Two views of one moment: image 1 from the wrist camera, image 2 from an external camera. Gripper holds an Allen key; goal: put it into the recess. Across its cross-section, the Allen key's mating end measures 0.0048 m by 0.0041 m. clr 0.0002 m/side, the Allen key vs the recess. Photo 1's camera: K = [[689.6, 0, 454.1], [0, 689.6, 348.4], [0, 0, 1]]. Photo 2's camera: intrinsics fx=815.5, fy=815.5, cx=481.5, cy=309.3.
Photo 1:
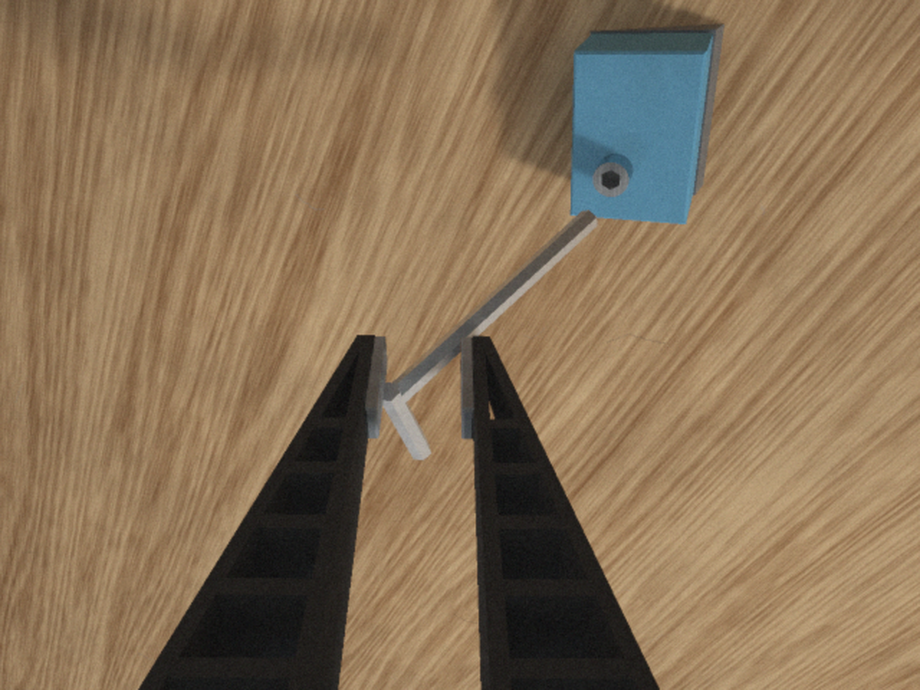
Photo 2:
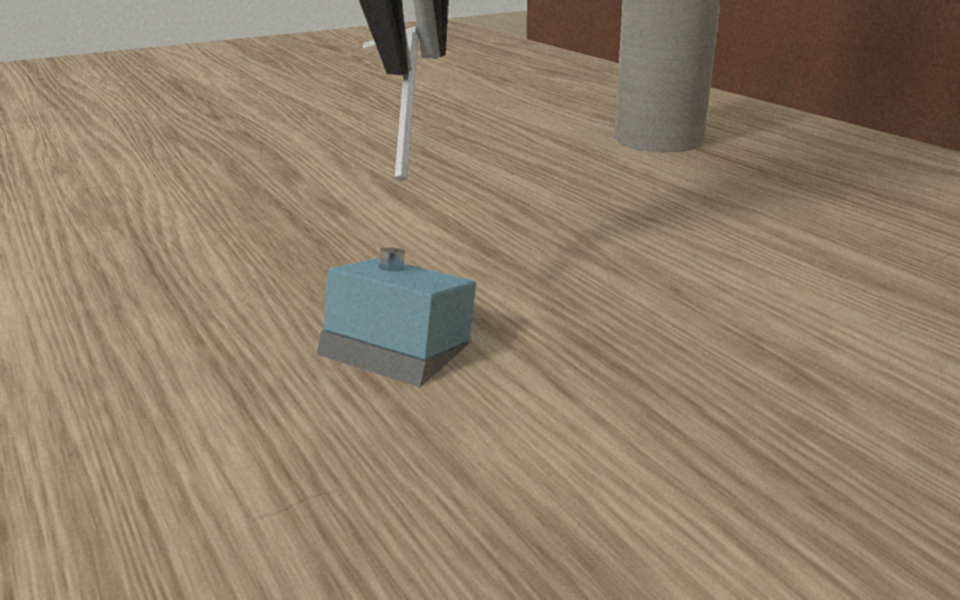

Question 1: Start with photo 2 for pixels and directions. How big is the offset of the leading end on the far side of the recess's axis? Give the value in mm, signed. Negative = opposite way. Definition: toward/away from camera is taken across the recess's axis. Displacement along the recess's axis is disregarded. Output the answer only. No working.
-0.4
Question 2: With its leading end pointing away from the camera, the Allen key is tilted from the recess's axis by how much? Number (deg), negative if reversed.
-34
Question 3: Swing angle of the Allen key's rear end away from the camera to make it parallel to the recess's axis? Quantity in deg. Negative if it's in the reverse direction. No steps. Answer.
-34
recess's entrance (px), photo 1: (610, 179)
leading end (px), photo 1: (590, 217)
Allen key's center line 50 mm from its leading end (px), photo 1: (429, 365)
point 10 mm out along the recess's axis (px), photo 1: (603, 194)
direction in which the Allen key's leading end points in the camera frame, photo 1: [0.70, -0.65, 0.30]
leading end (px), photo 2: (401, 179)
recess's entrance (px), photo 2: (392, 250)
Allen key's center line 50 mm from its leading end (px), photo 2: (410, 56)
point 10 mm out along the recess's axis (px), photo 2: (395, 222)
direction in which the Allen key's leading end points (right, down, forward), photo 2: [-0.04, 0.95, -0.32]
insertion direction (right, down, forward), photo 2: [-0.12, 0.96, 0.26]
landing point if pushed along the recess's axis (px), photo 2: (394, 250)
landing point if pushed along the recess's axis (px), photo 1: (610, 177)
